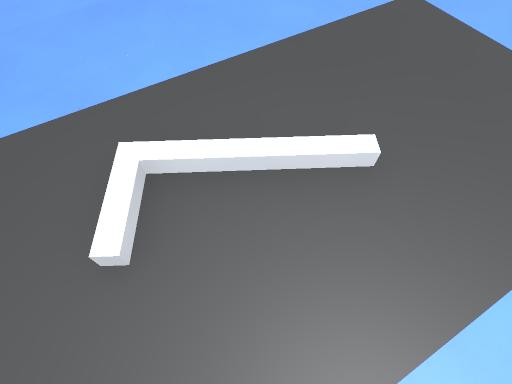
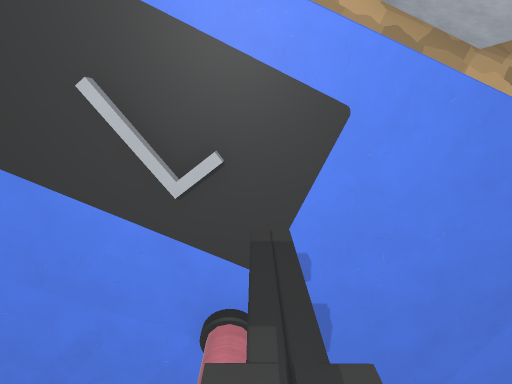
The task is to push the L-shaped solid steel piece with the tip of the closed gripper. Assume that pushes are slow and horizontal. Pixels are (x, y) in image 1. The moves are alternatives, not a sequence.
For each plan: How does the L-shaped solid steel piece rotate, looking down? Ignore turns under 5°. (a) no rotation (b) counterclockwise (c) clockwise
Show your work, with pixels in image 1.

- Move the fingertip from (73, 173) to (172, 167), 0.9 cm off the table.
Center of mass: (217, 168)
Looking along the push, its line passes 0.1 cm left of the center of mass.
That leaves almost no lever to turn it.
Answer: a

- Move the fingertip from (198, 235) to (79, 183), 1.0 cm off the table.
Center of mass: (217, 168)
Looking along the push, its line passes 4.6 cm left of the center of mass.
Pushing on the left turns it clockwise.
Answer: c
